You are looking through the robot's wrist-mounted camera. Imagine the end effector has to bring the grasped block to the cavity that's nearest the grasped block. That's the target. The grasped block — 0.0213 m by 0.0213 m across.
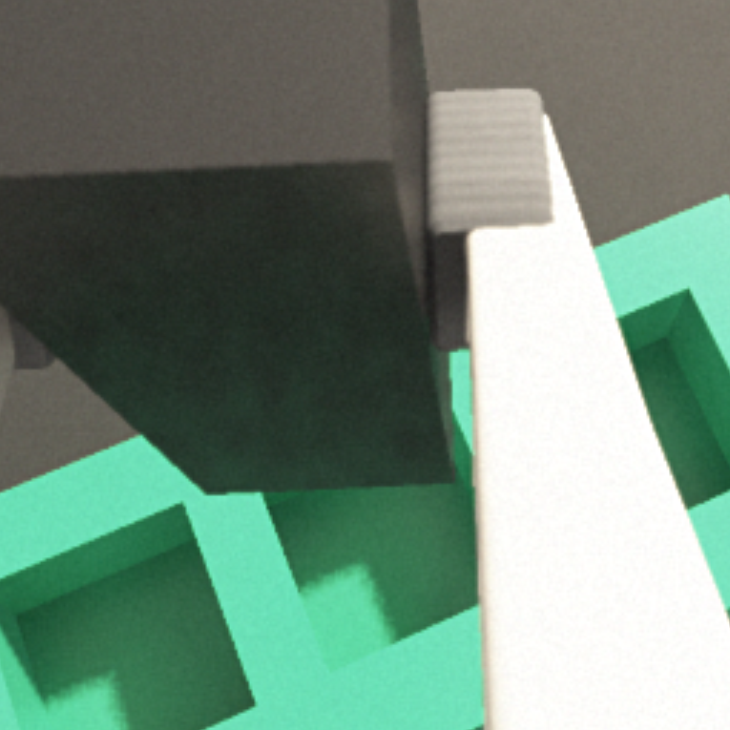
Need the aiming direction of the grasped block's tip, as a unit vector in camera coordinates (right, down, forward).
[-0.01, 0.38, 0.92]
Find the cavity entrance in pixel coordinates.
(389, 526)
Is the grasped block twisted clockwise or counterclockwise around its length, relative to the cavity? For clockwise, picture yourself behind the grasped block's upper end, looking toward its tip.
clockwise
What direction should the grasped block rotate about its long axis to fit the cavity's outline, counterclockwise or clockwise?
counterclockwise
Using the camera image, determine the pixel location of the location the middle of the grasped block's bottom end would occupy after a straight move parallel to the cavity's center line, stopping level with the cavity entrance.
(351, 502)
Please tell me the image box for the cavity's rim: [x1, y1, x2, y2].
[252, 390, 527, 673]
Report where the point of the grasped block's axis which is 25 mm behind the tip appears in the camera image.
(298, 294)
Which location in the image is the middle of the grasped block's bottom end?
(330, 366)
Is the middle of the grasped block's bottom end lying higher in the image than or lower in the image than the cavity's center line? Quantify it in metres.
0.0028 m higher
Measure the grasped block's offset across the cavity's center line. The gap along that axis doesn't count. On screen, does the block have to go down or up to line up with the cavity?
Down
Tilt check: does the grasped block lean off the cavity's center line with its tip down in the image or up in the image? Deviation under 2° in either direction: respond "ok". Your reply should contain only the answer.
up
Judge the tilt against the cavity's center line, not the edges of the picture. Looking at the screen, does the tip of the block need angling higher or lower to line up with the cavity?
Lower
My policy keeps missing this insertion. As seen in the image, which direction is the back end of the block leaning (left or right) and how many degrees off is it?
Left, 3 degrees
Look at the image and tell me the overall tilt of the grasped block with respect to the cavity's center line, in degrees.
4
